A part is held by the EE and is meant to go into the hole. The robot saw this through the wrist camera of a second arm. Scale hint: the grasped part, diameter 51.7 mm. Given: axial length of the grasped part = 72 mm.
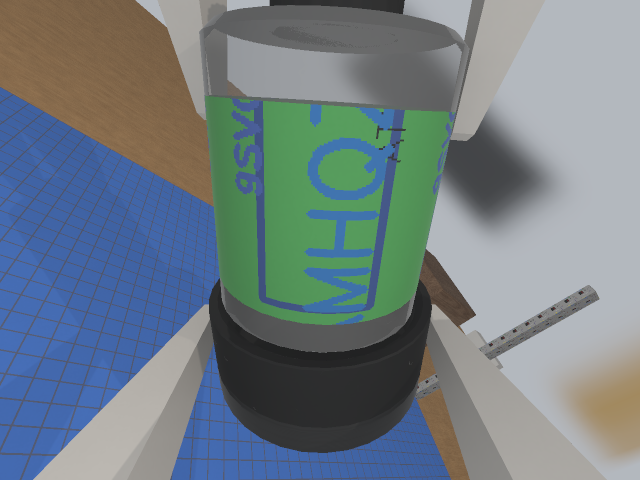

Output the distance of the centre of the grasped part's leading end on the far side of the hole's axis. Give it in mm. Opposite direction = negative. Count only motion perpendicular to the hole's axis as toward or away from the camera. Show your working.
Leading end at (317,289), hole at (320,286)
Gap along the axis ≈ 4.6 mm
Pushed straight in, it lands at (317,303)
Its miss has a component of 17.1 px towards the camera
Scale that way ≈ 1.87 px/mm
Offset = 17.1 / 1.87 = 9.1 mm
Final answer: -9.1
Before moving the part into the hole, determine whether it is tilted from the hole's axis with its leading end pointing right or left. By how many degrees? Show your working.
Leading end at (317,289)
50 mm back along its center line: (330,94)
If it were straight, that would be at (320,93)
The difference has a component of 10.5 px right
At about 4.62 px/mm, that's 10.5 / 4.62 = 2.3 mm
Its tail end leans asin(2.3 / 50) = 3° that way, so its leading end points left
Final answer: Left, 3°
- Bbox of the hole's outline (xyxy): [224, 246, 415, 353]
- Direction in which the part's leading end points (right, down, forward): [-0.06, 0.91, 0.41]
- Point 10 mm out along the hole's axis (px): (320,257)
